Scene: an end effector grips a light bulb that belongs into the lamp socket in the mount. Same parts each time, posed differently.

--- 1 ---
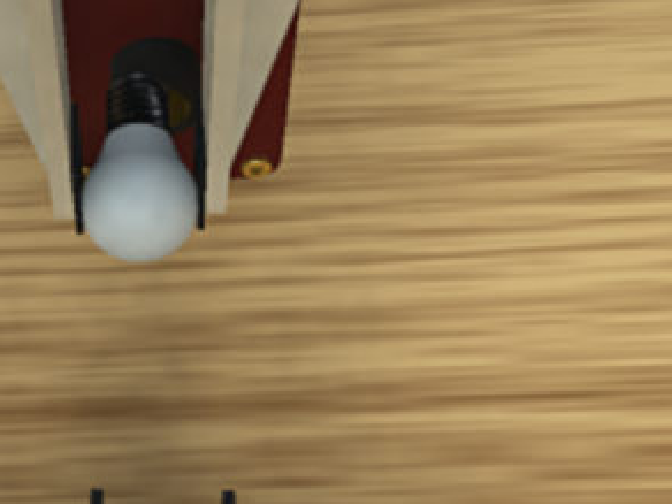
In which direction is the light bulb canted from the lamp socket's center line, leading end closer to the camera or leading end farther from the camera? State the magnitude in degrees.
0.0°
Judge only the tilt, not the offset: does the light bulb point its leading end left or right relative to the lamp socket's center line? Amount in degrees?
right, 0.9°
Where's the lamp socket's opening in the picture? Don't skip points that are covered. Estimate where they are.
[157, 109]
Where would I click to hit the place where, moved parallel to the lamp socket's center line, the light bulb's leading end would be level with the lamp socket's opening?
[137, 86]
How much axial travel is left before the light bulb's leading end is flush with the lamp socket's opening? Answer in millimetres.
1.2 mm

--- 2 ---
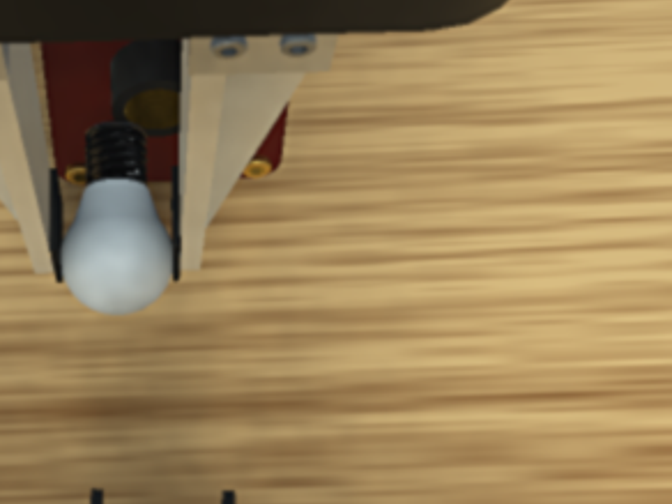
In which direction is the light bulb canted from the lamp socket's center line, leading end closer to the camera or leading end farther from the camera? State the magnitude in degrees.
closer, 11.7°
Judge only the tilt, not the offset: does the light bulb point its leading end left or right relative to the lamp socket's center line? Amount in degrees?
right, 1.0°
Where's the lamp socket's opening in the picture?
[157, 109]
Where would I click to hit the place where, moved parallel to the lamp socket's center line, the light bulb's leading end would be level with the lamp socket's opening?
[115, 110]
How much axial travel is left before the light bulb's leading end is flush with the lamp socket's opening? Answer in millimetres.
5.4 mm

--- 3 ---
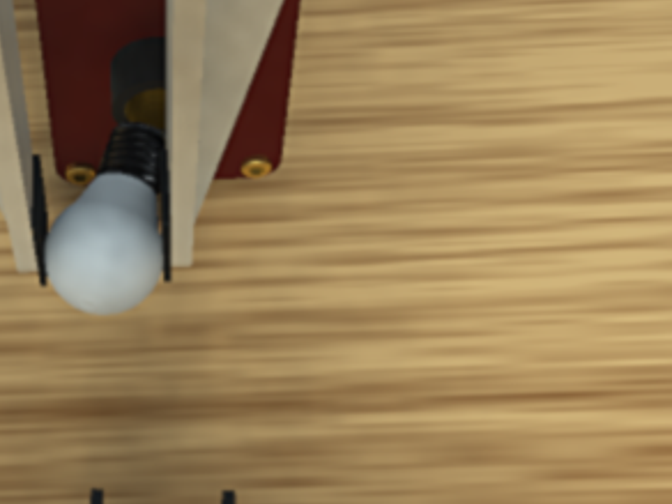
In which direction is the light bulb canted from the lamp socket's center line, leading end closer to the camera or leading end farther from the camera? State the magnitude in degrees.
0.0°
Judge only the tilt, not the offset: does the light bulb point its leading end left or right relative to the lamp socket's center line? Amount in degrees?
right, 16.9°
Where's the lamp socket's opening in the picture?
[157, 109]
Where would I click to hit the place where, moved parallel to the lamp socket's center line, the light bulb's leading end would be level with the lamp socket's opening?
[139, 85]
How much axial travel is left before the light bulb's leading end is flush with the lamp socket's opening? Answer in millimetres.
12.8 mm

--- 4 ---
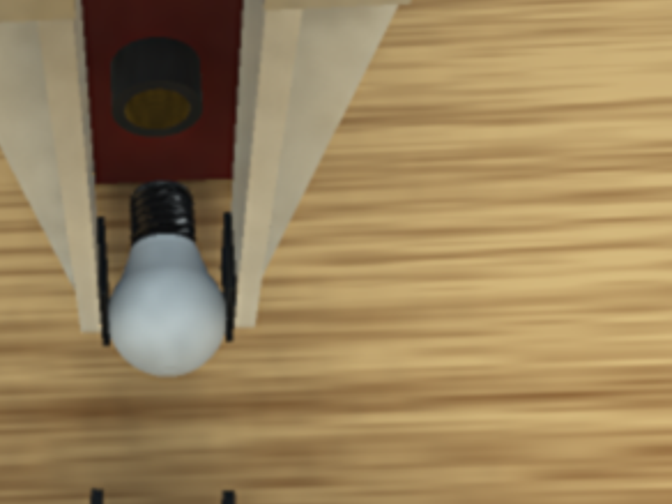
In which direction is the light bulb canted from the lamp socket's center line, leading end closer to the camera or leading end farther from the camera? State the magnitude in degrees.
0.0°
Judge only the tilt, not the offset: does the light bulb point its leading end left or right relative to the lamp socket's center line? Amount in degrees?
0.0°
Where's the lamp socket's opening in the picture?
[157, 109]
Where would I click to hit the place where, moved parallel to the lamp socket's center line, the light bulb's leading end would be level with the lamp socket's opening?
[157, 109]
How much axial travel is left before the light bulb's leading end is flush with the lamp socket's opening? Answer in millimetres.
20.2 mm

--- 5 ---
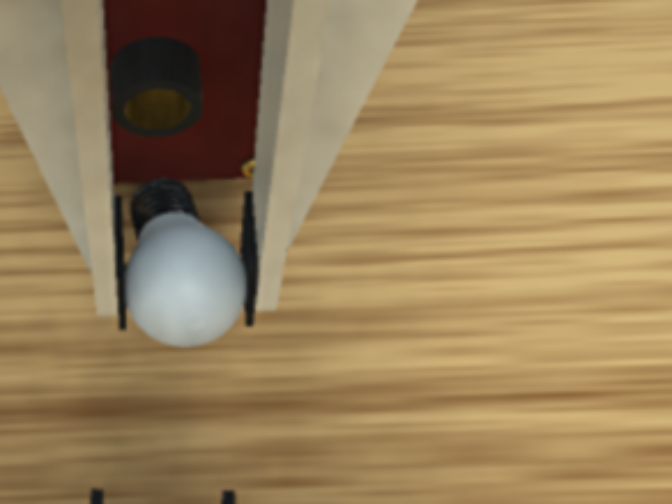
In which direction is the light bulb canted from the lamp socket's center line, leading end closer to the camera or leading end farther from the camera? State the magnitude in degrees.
farther, 22.0°
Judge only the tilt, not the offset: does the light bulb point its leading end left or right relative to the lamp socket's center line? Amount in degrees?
left, 7.9°
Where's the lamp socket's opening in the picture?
[157, 109]
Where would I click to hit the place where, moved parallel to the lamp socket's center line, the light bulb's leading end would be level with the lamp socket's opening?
[156, 110]
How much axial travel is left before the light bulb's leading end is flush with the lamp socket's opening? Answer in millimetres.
21.6 mm

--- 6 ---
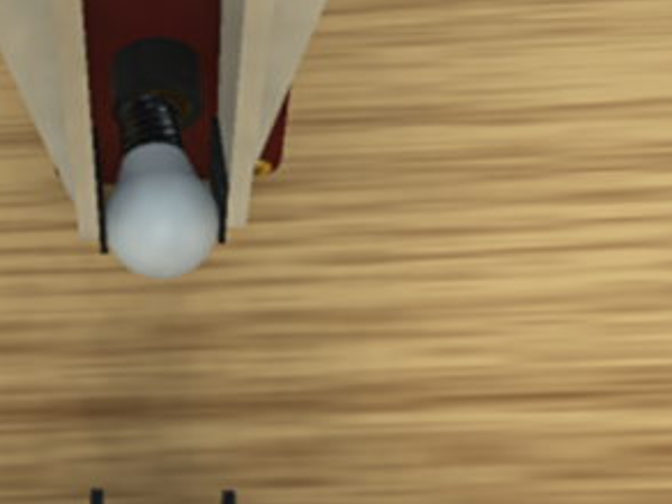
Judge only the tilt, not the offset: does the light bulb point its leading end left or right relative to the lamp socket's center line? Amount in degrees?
left, 3.5°
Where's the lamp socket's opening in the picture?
[157, 109]
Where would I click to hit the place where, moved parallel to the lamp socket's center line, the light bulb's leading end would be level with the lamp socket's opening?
[147, 109]
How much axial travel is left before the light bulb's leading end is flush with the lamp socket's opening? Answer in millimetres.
0.5 mm
